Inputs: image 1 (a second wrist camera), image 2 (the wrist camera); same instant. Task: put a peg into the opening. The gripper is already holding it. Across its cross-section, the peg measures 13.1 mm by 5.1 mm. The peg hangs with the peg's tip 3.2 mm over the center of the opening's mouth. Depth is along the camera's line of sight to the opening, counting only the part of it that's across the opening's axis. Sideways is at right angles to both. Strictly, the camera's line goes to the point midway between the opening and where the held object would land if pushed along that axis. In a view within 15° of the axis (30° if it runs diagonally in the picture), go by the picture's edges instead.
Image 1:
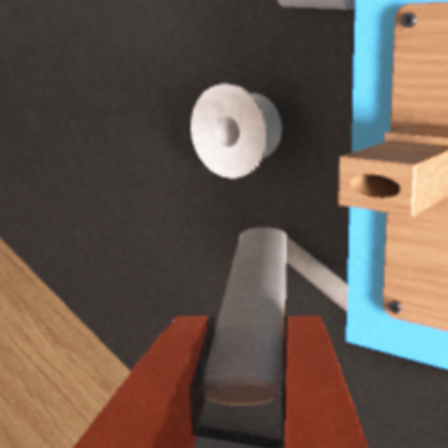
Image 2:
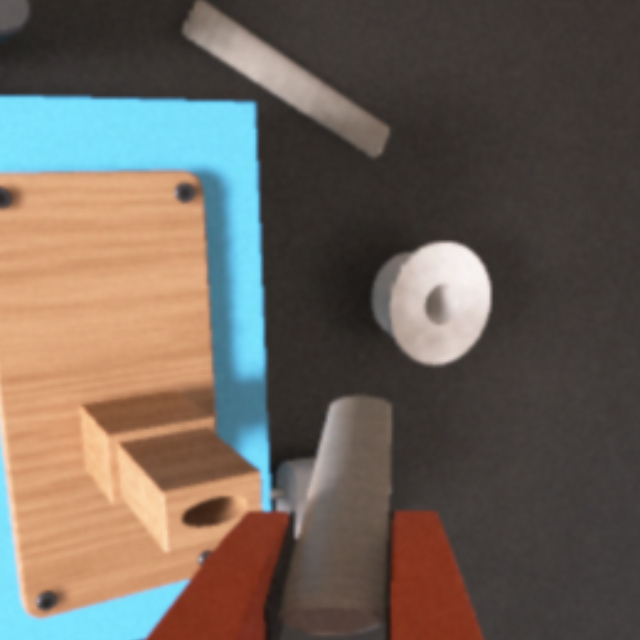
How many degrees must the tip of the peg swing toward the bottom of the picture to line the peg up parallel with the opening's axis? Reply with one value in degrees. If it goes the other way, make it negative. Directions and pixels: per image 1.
15
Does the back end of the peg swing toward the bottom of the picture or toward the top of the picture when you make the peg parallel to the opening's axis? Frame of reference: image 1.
Up
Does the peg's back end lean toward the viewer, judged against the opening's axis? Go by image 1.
Yes
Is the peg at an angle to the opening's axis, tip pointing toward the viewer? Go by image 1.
No
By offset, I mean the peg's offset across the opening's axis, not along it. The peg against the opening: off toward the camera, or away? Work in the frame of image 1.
away
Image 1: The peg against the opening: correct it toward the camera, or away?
toward the camera
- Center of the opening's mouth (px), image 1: (375, 186)
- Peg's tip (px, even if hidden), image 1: (263, 235)
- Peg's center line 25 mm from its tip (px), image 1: (259, 265)
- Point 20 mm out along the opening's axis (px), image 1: (338, 202)
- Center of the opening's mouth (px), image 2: (215, 511)
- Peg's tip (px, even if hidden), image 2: (361, 406)
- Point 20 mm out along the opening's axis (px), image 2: (253, 550)
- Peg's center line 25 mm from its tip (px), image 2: (355, 446)
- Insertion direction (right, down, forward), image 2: [-0.53, -0.22, 0.82]
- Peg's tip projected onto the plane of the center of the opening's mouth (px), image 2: (353, 402)
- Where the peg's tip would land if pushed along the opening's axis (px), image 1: (269, 232)
